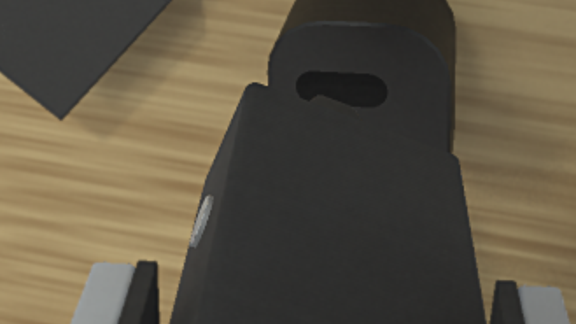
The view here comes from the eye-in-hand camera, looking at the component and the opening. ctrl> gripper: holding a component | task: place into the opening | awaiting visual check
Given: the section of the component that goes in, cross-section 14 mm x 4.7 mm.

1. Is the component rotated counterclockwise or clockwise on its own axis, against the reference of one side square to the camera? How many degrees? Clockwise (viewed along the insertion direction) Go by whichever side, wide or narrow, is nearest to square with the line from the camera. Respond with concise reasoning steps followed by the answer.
Across its leading end, its midline runs from (313, 99) to (353, 113)
Square to the camera, that would run from (312, 105) to (355, 107)
So it's rolled about 20° clockwise
Final answer: clockwise, 20°
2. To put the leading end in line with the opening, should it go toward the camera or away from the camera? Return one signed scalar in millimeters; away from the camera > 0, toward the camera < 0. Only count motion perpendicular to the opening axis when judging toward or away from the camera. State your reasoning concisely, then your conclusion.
Leading end at (333, 106), opening at (341, 89)
Gap along the axis ≈ 12.0 mm
Pushed straight in, it lands at (345, 67)
Its miss has a component of 22.4 px toward the camera
Scale that way ≈ 5.02 px/mm
Offset = 22.4 / 5.02 = 4.5 mm
Final answer: 4.5
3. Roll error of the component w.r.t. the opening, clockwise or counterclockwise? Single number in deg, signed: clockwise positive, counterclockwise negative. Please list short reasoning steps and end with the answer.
Across its leading end, its midline runs from (313, 99) to (353, 113)
Matched to the opening, that would run from (312, 106) to (355, 106)
So it's rolled about 25° clockwise
Final answer: 25
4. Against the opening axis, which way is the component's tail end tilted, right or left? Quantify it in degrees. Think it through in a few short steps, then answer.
Leading end at (333, 106)
30 mm back along its center line: (327, 236)
If it were straight, that would be at (294, 236)
The difference has a component of 32.2 px right
At about 7.93 px/mm, that's 32.2 / 7.93 = 4.1 mm
Its tail end leans asin(4.1 / 30) = 8° that way, so its leading end points left
Final answer: right, 8°
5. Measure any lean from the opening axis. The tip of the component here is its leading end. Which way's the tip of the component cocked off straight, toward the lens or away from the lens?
Away
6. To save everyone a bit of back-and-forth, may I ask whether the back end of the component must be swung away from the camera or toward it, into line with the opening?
Away
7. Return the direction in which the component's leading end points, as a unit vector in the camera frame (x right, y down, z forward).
[0.03, -0.38, 0.92]
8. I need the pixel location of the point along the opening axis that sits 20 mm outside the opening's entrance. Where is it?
(320, 159)
